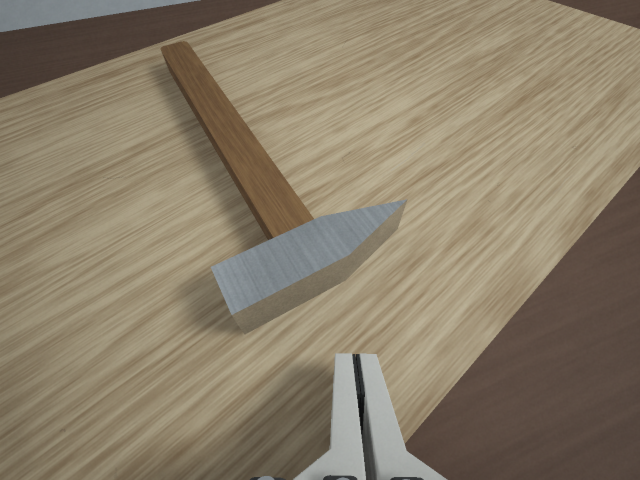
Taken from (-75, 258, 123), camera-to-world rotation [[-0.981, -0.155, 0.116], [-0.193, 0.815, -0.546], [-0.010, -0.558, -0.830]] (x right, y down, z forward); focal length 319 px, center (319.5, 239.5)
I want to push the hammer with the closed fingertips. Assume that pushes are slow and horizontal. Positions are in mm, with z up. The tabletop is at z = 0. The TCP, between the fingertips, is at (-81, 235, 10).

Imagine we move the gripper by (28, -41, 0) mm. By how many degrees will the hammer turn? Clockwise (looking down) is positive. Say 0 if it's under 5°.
0

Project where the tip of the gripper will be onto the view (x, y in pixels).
(300, 258)
